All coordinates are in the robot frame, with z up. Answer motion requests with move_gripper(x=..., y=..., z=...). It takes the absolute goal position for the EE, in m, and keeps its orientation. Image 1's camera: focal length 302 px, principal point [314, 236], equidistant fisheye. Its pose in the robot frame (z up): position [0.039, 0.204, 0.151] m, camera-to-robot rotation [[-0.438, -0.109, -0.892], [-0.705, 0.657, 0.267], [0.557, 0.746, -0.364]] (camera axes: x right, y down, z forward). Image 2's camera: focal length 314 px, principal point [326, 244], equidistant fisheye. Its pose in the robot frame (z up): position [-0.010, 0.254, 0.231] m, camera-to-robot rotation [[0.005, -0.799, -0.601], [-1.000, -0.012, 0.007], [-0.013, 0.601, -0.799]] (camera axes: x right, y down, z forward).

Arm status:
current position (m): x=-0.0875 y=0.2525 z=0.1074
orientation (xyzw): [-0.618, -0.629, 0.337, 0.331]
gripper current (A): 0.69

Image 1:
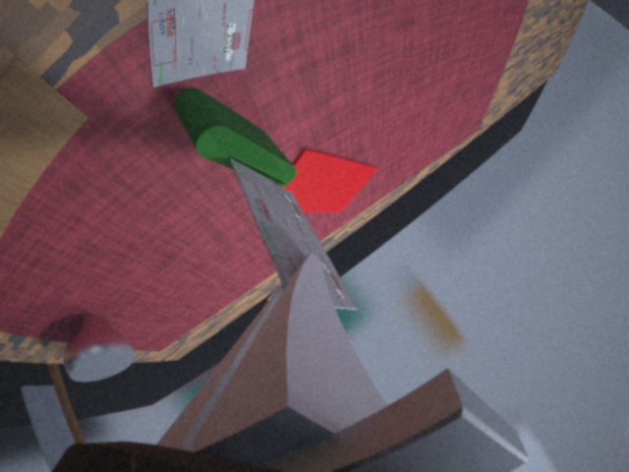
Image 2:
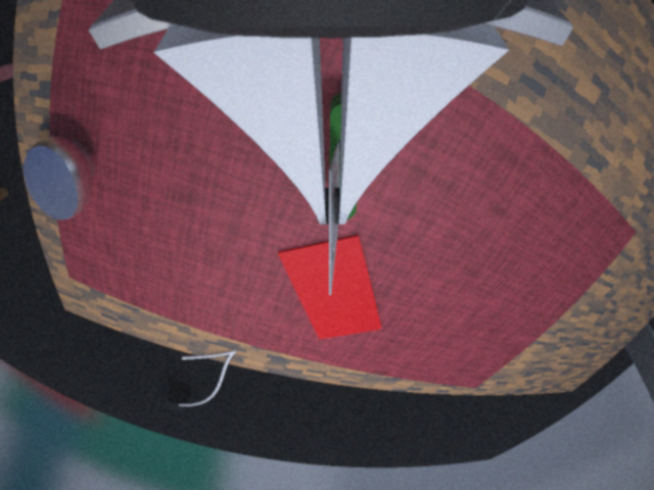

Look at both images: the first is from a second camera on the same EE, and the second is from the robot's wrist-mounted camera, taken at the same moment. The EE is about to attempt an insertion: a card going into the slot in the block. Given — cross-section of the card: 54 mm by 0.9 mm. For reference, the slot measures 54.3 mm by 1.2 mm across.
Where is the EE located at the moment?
x=-0.0875 y=0.2525 z=0.1074

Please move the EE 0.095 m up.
move_gripper(x=-0.0875, y=0.2525, z=0.2024)
